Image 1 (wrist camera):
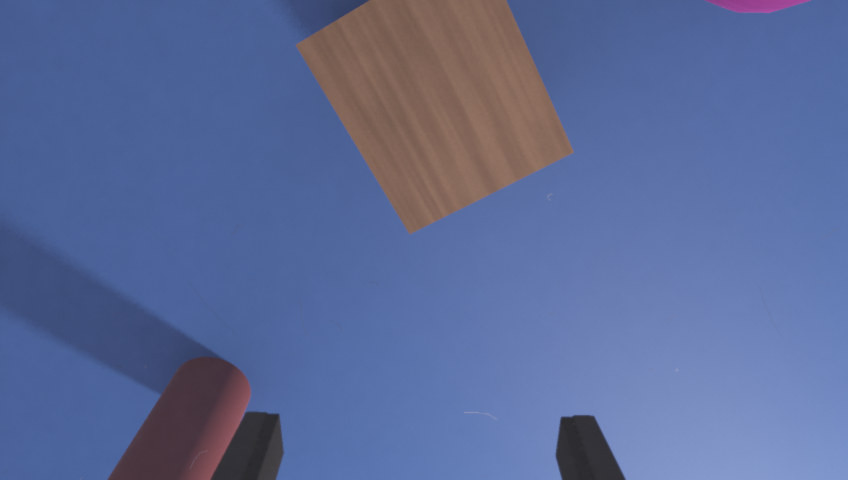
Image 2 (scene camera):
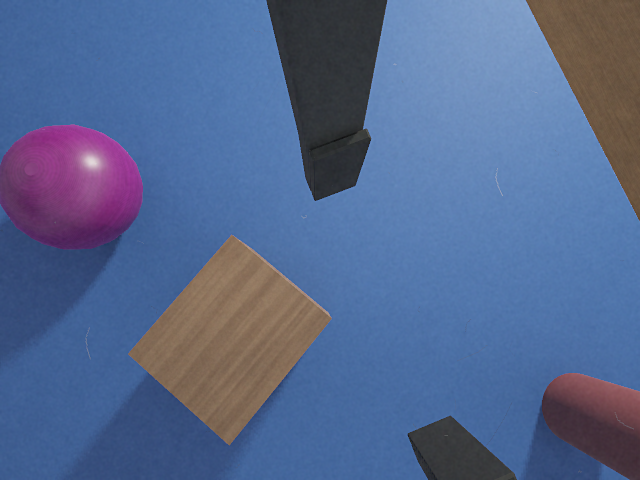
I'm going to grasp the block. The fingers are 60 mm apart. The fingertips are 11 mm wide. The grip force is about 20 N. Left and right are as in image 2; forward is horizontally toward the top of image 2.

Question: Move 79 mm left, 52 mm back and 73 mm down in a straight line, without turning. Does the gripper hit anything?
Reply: No
